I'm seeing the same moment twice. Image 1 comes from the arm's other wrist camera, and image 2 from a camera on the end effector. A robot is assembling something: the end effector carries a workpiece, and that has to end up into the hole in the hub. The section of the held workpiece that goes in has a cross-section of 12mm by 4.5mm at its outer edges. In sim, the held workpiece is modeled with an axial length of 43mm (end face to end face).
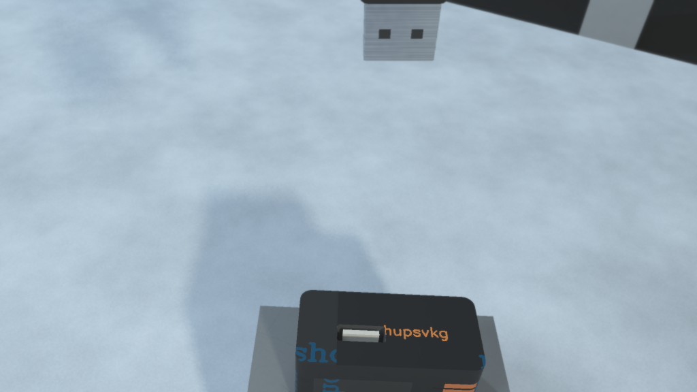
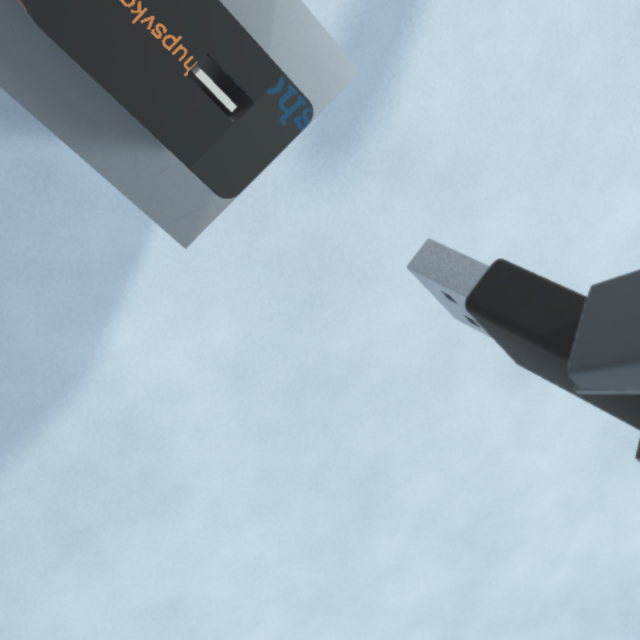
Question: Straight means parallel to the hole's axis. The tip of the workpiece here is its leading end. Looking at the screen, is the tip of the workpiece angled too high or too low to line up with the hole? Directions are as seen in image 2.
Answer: Too low
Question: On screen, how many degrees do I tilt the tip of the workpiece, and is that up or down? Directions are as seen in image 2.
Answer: 4°, up
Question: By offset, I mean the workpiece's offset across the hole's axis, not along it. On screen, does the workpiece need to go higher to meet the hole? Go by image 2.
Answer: No
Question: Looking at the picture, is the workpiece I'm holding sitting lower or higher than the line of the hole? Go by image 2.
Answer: higher
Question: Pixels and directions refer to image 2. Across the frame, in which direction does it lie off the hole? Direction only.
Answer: right
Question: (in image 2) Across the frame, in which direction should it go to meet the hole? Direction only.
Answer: left
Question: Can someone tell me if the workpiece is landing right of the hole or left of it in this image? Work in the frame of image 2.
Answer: It's landing right of it.
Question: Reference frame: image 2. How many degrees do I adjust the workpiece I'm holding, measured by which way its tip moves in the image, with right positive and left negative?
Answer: 11°
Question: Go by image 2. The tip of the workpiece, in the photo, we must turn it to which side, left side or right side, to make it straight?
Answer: right
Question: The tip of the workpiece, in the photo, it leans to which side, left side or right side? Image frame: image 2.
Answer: left
